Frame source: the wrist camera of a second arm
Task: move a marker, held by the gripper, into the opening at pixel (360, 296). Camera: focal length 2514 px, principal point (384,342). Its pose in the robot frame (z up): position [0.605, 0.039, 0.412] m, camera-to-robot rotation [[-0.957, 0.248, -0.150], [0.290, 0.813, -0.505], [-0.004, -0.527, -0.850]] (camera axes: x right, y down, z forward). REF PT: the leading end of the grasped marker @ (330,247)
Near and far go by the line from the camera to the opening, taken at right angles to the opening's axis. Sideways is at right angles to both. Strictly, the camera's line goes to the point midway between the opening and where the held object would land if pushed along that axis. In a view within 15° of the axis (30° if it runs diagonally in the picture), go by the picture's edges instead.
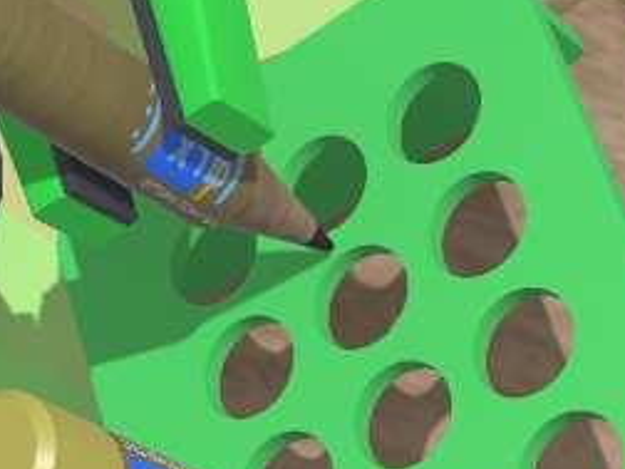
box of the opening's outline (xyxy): [313, 244, 408, 349]
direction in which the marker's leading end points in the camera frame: [0.54, 0.32, 0.78]
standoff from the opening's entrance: 1.4 mm
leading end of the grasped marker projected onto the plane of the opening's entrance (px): (337,251)
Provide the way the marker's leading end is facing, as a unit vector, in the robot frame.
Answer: [-0.55, 0.02, -0.83]
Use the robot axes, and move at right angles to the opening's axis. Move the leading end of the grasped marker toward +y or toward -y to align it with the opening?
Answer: +y
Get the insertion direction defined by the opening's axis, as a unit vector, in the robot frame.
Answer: [-0.54, 0.00, -0.84]
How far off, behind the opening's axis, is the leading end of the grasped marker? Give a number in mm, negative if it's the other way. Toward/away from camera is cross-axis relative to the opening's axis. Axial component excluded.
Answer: 6.3
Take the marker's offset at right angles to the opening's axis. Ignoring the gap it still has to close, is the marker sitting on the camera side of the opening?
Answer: No
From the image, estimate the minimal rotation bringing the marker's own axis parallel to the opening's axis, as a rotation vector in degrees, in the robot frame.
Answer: [-1, -1, 1]
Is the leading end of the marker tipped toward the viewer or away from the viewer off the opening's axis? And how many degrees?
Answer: toward, 1°
